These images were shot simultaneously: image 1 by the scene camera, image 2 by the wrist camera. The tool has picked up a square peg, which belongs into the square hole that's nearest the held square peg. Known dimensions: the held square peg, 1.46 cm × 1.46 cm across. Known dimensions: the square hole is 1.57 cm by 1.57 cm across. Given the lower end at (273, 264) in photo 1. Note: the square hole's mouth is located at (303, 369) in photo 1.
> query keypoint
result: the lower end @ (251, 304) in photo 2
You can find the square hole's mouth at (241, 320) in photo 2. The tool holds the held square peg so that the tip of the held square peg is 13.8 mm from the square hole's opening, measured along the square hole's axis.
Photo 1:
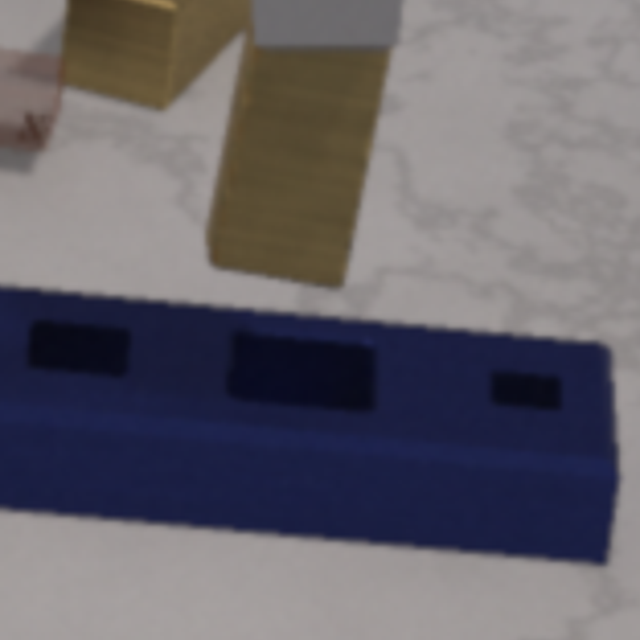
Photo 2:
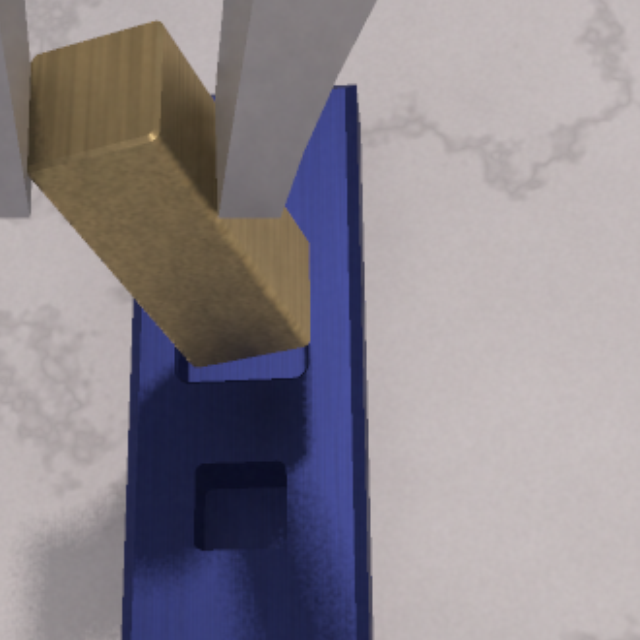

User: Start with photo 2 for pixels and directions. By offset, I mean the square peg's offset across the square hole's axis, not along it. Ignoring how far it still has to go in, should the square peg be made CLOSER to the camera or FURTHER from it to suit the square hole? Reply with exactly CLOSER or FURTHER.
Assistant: FURTHER
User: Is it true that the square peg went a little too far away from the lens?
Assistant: No
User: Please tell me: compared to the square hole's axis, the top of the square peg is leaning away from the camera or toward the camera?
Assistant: away
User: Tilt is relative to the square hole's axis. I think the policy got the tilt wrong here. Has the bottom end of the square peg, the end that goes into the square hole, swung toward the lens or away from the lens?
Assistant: toward
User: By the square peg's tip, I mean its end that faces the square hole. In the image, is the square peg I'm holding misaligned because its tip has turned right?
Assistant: Yes
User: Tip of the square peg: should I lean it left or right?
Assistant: Left.
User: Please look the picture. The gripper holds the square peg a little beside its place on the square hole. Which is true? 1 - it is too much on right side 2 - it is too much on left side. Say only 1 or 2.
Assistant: 1
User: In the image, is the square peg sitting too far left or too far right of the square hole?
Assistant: Right
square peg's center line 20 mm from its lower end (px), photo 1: (309, 83)
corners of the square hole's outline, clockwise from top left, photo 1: (233, 327), (376, 341), (375, 412), (229, 398)
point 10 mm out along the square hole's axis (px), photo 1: (313, 288)
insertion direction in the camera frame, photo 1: [-0.14, 0.91, 0.39]
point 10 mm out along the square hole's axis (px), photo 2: (231, 284)
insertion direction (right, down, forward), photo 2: [0.18, 0.40, 0.90]
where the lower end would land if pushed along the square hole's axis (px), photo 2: (264, 354)
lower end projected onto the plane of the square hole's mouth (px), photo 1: (259, 377)
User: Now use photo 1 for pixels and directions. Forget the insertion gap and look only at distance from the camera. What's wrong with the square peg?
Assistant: Too close to the camera.
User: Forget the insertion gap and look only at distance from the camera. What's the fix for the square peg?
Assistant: Move it away from the camera.
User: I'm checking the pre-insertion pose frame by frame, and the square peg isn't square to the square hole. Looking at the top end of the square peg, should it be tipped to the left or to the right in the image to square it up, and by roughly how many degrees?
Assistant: To the left, about 4°
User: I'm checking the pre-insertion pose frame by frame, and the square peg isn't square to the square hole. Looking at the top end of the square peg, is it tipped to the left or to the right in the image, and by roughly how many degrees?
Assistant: To the right, about 4°
